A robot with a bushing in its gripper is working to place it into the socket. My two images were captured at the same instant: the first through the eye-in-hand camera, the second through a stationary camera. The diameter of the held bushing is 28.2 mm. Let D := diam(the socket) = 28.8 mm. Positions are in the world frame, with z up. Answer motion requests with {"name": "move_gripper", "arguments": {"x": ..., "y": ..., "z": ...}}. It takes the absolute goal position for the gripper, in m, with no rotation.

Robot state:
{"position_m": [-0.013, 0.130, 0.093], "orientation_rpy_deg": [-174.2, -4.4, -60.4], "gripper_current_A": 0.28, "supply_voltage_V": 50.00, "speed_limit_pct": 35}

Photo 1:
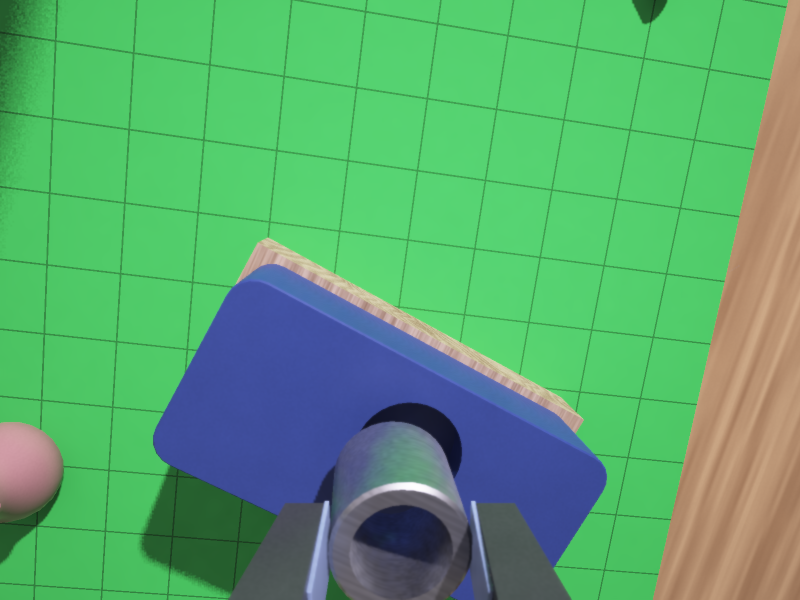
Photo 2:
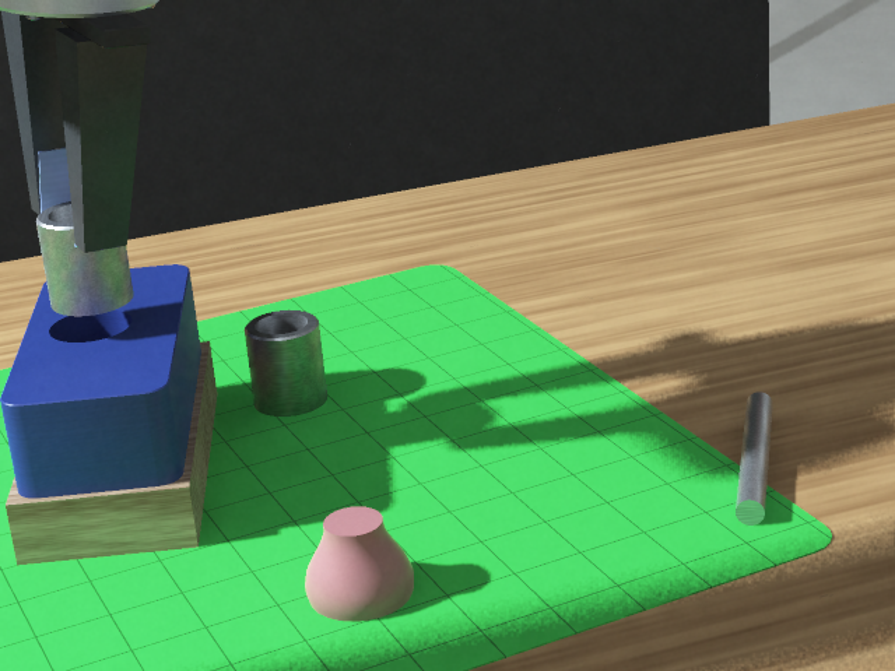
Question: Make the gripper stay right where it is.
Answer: {"name": "move_gripper", "arguments": {"x": -0.013, "y": 0.130, "z": 0.093}}
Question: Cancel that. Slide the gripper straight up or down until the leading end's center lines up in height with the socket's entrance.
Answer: {"name": "move_gripper", "arguments": {"x": -0.013, "y": 0.130, "z": 0.082}}
